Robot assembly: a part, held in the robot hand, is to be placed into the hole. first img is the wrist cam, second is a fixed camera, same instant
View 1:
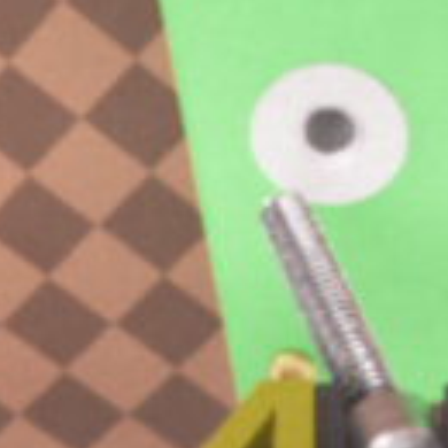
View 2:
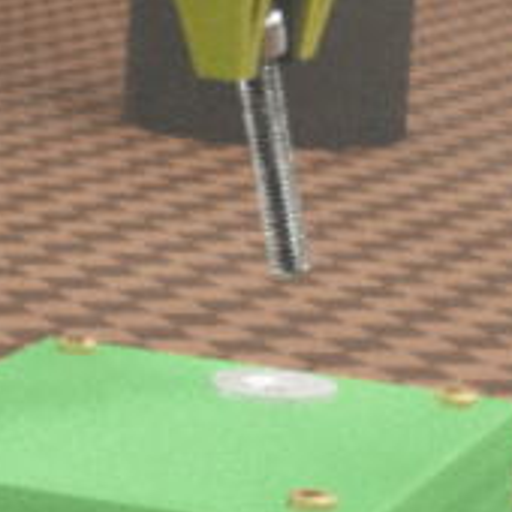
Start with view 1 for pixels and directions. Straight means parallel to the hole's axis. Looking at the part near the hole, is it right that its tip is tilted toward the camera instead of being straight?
Yes

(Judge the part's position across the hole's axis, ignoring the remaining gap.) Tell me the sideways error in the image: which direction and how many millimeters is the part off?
Left, 2.8 mm

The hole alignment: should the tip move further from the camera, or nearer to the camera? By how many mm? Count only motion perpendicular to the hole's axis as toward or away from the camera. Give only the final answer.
Nearer, 0.6 mm
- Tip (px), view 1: [283, 211]
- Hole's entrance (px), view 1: [328, 136]
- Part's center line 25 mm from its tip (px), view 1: [389, 437]
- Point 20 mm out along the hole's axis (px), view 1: [313, 276]
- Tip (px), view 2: [290, 268]
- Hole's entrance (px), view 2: [274, 382]
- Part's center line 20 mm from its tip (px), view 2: [261, 87]
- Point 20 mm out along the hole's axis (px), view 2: [286, 185]
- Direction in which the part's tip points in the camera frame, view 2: [0.19, 0.91, 0.38]
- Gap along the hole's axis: 11.2 mm
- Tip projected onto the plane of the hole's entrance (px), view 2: [283, 377]
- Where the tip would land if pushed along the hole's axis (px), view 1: [293, 138]

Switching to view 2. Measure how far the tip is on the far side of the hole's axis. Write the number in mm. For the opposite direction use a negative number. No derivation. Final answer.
2.7

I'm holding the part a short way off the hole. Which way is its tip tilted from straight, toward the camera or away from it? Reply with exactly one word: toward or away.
away

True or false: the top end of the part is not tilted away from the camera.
True

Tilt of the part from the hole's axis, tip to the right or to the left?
Right

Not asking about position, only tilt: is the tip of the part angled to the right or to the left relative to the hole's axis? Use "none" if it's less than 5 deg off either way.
Right
